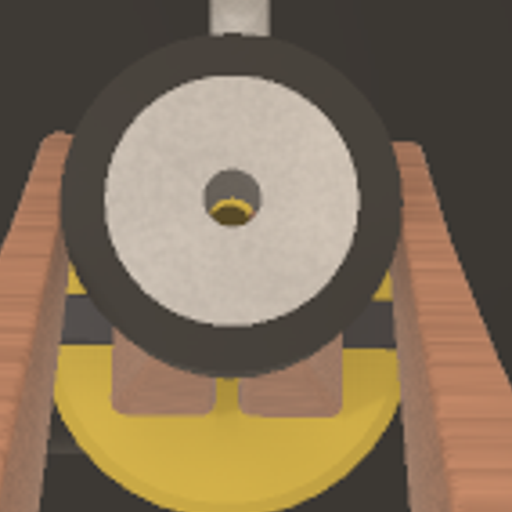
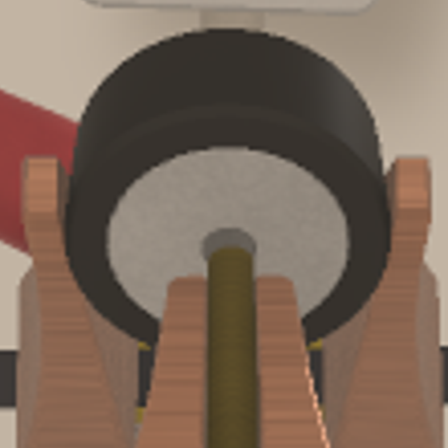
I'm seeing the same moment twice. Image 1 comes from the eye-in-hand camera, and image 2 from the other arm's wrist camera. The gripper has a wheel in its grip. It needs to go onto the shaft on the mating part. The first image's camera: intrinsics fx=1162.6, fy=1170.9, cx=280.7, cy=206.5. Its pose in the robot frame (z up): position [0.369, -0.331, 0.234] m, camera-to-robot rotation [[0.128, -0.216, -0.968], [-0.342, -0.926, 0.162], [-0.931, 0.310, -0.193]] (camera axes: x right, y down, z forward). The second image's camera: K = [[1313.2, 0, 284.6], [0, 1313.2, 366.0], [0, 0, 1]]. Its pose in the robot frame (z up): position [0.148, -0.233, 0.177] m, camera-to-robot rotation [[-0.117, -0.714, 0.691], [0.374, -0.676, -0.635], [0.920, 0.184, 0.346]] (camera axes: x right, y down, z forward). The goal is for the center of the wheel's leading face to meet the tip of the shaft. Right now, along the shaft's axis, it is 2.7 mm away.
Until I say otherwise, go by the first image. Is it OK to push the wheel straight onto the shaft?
Yes. It's lined up and straight, so slide it straight on.
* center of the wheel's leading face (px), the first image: [231, 224]
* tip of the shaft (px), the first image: [229, 225]
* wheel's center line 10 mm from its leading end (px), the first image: [232, 206]
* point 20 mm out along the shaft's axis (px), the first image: [230, 188]
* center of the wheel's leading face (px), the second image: [228, 249]
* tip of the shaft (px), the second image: [231, 264]
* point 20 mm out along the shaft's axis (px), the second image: [230, 146]
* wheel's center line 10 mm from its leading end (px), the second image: [228, 189]
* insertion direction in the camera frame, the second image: [0.03, 0.69, -0.72]
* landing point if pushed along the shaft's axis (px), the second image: [228, 266]
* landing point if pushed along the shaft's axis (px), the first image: [231, 228]
